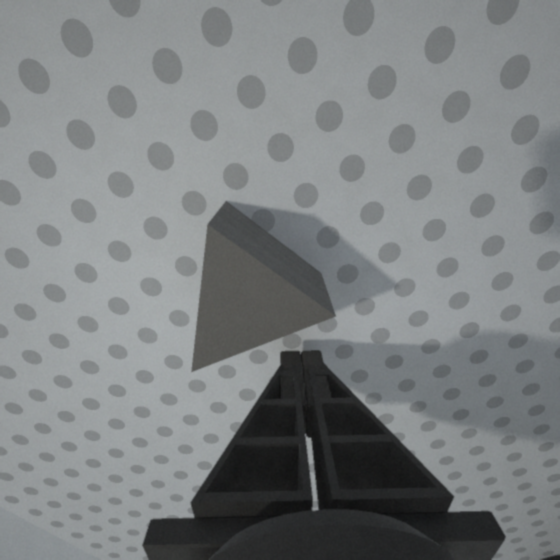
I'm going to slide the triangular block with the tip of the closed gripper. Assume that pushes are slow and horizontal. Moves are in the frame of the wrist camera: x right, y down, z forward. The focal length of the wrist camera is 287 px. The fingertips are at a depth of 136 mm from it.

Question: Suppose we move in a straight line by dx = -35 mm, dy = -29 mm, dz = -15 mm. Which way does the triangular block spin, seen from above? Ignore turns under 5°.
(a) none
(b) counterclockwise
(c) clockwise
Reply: c

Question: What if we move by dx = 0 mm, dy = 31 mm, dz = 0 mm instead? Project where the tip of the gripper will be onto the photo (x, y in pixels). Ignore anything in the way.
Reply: [300, 431]
